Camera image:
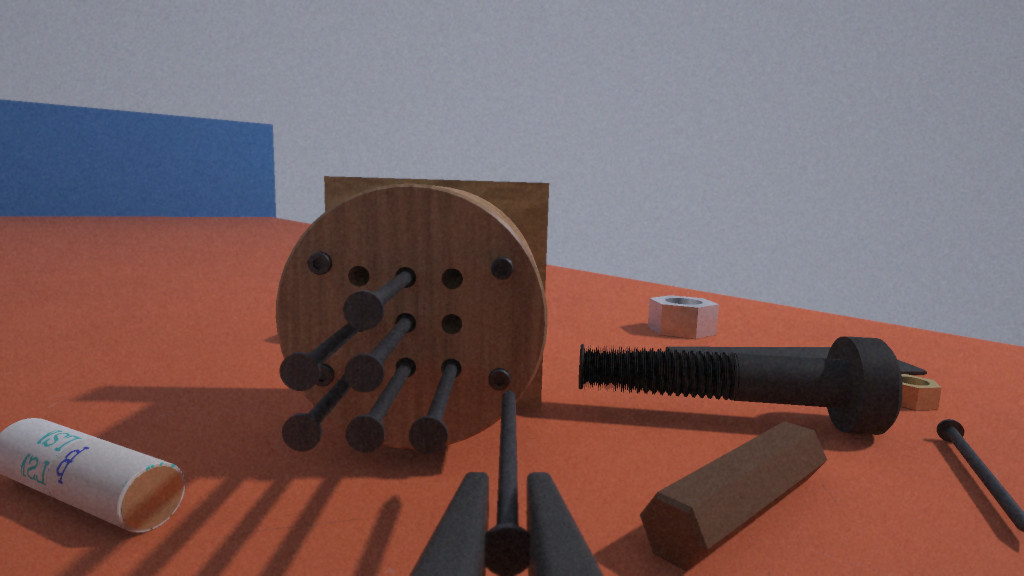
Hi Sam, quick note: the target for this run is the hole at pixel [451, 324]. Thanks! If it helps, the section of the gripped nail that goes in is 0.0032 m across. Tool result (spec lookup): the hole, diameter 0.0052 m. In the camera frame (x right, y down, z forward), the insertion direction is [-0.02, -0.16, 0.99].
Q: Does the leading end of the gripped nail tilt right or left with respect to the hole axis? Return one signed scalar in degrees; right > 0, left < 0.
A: 0

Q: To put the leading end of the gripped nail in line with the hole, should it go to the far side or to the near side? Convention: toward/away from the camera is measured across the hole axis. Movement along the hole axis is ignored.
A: near side

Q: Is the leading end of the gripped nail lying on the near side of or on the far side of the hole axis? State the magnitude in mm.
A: 11.1 mm to the far side

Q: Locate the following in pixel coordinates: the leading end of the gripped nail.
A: (508, 390)

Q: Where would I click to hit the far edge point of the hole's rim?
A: (449, 334)

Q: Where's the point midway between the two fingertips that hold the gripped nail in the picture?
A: (507, 495)

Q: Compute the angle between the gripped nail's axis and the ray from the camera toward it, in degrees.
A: 19

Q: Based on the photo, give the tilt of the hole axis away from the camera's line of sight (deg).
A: 14

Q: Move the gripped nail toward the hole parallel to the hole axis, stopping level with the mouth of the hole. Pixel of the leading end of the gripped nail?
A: (508, 378)

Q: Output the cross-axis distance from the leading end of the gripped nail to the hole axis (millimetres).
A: 20.0
